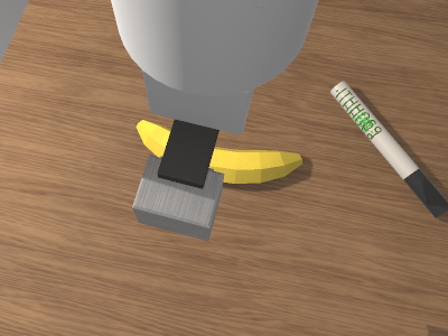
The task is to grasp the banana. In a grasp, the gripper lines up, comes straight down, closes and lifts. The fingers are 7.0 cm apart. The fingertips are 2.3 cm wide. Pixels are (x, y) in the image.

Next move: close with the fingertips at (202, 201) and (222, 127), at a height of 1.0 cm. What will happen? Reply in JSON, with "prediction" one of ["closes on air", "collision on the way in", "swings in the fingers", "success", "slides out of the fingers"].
{"prediction": "success"}
